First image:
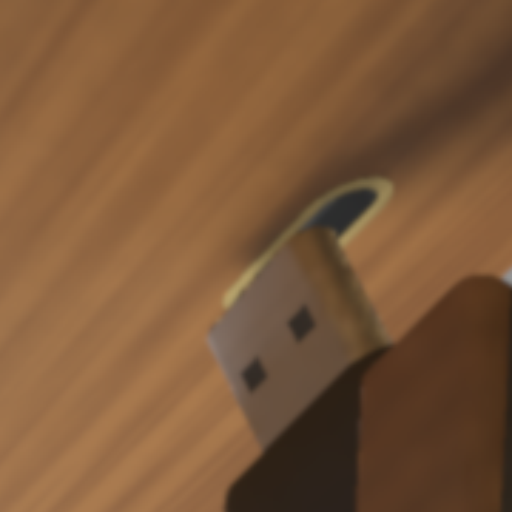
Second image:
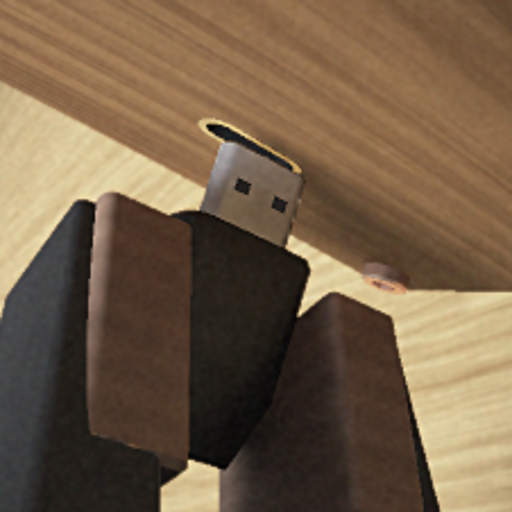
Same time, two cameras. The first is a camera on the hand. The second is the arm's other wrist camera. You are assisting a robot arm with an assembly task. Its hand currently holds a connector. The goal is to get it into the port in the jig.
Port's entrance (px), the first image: (306, 247)
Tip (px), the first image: (266, 283)
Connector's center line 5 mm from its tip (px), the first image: (317, 382)
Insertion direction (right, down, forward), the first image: [-0.44, -0.86, 0.25]
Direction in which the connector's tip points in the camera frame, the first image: [-0.45, -0.84, 0.30]
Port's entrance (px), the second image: (250, 147)
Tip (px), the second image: (264, 161)
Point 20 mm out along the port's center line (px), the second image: (166, 361)
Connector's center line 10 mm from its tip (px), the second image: (229, 273)
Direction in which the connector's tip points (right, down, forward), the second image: [0.30, -0.93, 0.20]
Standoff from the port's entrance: 2 mm
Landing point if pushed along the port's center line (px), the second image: (272, 142)
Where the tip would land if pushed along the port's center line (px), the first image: (249, 247)

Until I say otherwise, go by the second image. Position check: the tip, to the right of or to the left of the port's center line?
Right

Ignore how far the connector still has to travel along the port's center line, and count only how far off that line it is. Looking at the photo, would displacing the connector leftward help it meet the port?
Yes

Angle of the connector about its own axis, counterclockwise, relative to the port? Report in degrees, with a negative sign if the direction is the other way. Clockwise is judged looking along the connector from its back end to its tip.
0

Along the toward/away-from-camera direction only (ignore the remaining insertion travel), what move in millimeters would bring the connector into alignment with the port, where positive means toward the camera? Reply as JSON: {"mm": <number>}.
{"mm": -3}

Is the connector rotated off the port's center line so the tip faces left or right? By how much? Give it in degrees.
3° left

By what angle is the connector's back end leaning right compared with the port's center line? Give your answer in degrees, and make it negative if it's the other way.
3
